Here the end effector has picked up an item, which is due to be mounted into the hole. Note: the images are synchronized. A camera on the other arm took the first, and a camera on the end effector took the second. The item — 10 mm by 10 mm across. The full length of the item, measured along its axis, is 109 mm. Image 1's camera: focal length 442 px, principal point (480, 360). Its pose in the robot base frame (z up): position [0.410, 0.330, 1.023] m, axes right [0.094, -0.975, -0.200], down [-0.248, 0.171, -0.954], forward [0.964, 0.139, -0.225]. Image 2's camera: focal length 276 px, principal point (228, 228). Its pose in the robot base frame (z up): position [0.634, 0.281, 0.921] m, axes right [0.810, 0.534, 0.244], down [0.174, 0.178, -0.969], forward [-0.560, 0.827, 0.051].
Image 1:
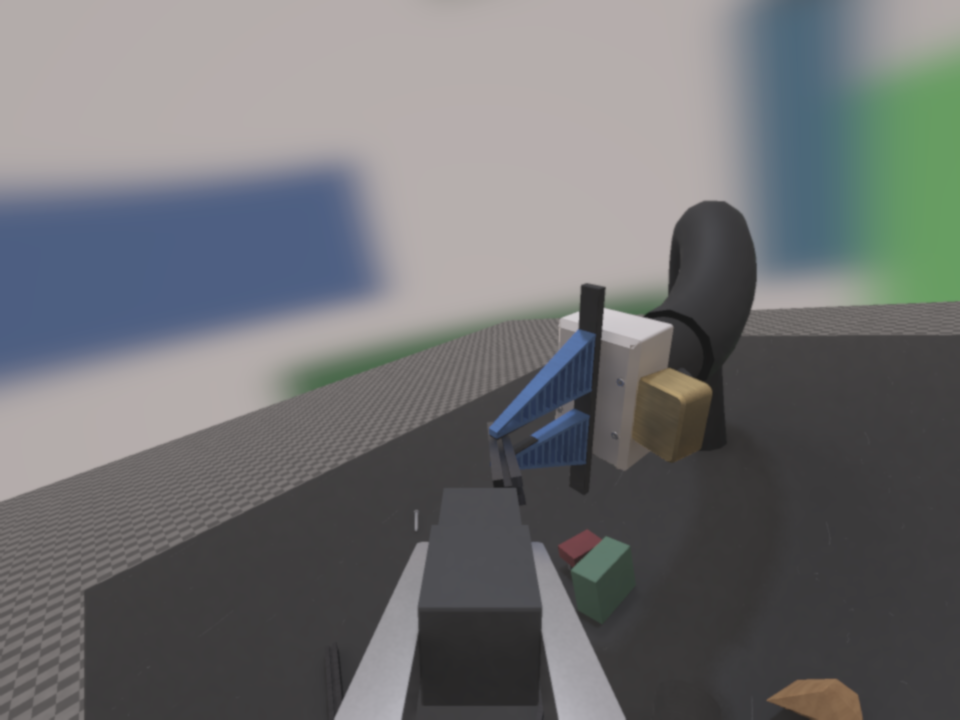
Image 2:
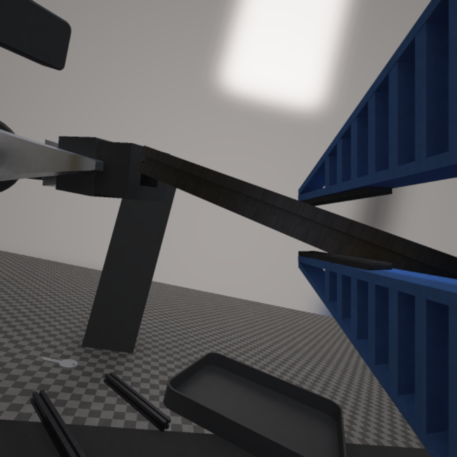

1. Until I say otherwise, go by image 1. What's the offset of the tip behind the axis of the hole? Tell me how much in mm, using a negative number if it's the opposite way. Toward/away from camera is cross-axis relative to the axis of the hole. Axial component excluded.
-4
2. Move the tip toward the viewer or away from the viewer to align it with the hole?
Away
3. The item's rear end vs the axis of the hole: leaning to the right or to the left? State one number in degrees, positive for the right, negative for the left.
-1
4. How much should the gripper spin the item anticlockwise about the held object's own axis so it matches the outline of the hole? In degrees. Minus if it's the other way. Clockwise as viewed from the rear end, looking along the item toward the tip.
+9
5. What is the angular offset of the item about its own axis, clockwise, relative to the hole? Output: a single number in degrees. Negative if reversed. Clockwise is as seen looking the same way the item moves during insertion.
+9
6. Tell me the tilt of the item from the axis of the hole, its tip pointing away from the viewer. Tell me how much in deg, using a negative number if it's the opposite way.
-12
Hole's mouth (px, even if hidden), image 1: (479, 519)
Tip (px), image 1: (509, 492)
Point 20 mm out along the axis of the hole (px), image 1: (479, 487)
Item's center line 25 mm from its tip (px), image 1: (505, 471)
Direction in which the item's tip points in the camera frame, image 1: [0.00, 0.04, -1.00]
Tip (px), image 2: (148, 162)
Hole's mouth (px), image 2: (150, 175)
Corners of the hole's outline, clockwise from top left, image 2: (142, 161), (159, 165), (157, 188), (139, 185)
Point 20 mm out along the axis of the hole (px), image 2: (185, 179)
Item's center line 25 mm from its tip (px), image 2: (196, 181)
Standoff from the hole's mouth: 9 mm
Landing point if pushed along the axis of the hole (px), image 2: (133, 160)
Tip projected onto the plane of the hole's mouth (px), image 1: (511, 507)
